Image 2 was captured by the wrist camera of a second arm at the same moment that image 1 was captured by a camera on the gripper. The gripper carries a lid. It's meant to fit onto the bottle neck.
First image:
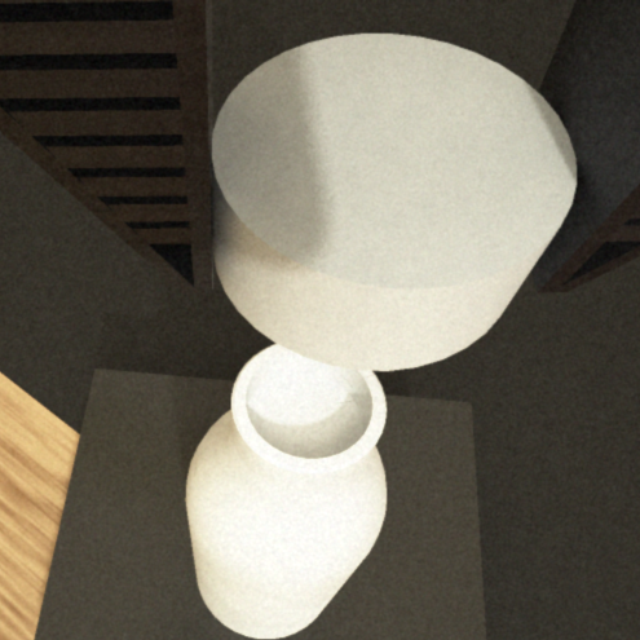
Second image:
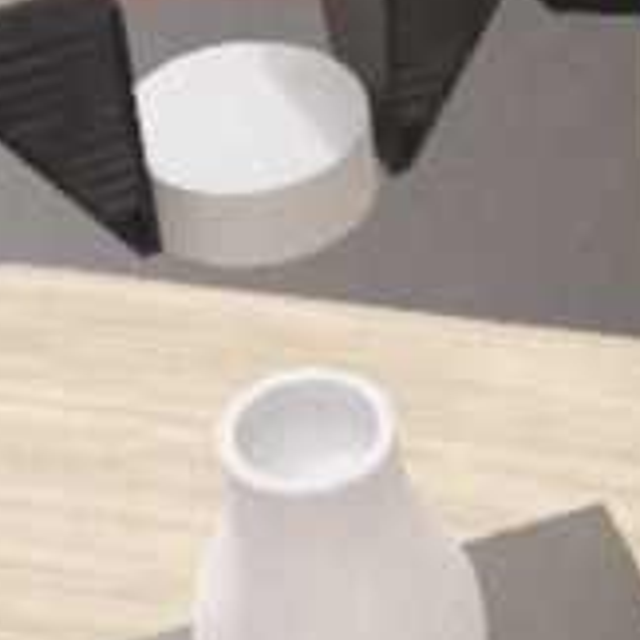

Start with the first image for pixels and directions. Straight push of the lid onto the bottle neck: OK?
No. Shift the lid 0.1 cm left and 0.4 cm to the far side. Then guide it straight on.
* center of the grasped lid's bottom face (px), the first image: [362, 245]
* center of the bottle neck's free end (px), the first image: [308, 401]
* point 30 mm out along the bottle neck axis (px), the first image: [337, 291]
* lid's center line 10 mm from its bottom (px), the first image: [383, 171]
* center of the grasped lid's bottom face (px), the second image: [256, 189]
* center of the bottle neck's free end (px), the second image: [306, 428]
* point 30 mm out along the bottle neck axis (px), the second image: [281, 280]
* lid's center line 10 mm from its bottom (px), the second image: [246, 132]
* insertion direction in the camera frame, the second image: [0.01, 0.65, 0.76]
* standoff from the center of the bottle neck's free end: 4.3 cm
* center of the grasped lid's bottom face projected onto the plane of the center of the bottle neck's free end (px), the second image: [295, 411]
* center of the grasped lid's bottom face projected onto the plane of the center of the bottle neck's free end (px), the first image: [310, 422]
